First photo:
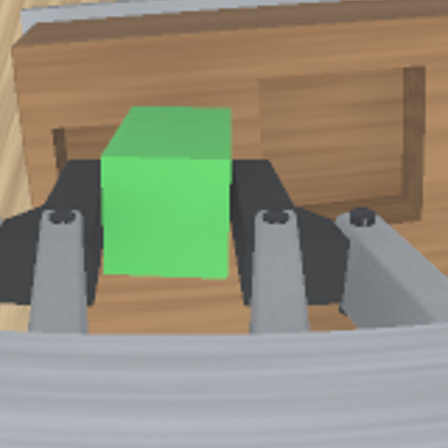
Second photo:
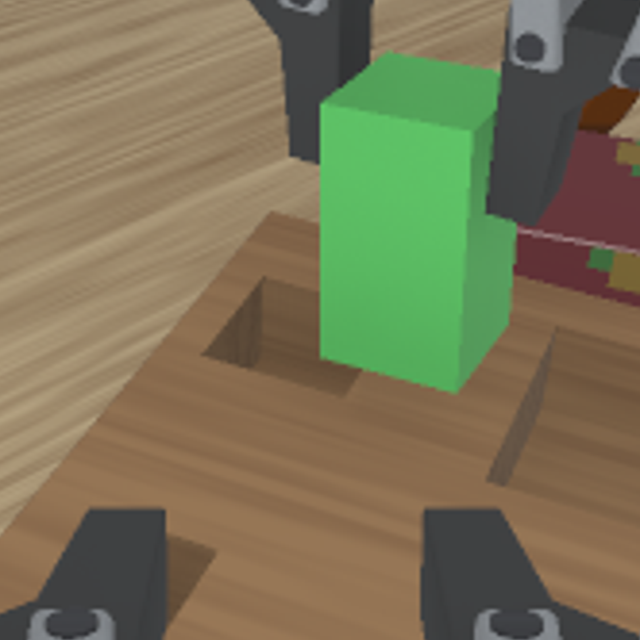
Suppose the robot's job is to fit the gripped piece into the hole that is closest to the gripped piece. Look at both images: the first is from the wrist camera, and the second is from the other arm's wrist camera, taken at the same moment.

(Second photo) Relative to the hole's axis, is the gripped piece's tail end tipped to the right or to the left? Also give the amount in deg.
left, 3°
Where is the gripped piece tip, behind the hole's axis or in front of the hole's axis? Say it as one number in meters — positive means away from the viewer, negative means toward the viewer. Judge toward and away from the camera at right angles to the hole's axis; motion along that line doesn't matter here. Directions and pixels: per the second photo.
-0.0016
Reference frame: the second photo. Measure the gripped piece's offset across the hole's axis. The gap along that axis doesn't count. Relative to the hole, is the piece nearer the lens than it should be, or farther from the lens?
Nearer
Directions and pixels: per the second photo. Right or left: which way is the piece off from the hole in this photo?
It's off to the right.
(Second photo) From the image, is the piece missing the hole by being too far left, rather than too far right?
No
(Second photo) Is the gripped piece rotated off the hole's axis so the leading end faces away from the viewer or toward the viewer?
toward
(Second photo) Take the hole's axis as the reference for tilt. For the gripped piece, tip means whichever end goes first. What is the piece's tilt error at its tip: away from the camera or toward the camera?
The tip is off by 6° toward the camera.
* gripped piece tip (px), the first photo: (181, 154)
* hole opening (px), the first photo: (107, 173)
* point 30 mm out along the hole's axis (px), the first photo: (97, 222)
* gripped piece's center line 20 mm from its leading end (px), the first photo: (175, 178)
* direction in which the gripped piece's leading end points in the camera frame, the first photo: [0.08, -0.14, 0.99]
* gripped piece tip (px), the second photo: (416, 340)
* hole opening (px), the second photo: (301, 334)
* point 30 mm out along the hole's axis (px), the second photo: (310, 186)
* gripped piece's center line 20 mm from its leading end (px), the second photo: (420, 236)
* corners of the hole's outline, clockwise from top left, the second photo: (263, 276), (397, 313), (344, 398), (201, 355)
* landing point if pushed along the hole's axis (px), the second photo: (415, 349)
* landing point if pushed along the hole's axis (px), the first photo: (180, 151)
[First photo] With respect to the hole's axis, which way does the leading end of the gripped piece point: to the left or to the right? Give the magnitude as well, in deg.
right, 5°
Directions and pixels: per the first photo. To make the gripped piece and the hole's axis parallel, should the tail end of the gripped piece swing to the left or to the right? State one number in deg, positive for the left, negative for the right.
-5
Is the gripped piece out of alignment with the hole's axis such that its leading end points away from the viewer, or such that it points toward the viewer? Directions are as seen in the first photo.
away
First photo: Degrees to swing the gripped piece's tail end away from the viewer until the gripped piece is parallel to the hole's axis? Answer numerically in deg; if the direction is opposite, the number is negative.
+4
